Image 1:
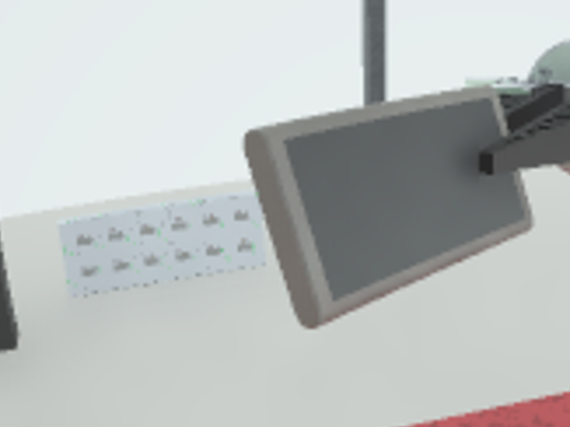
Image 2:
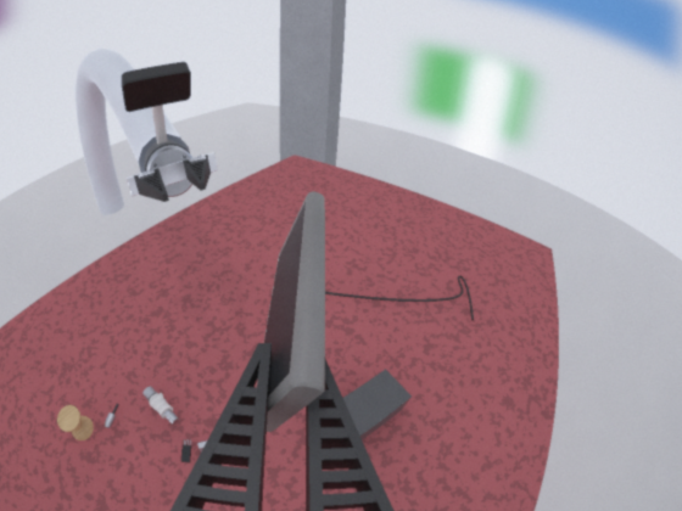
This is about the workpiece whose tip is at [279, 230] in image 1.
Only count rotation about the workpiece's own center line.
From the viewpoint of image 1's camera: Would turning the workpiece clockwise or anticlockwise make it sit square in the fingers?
Clockwise
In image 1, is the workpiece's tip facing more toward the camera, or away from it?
Toward
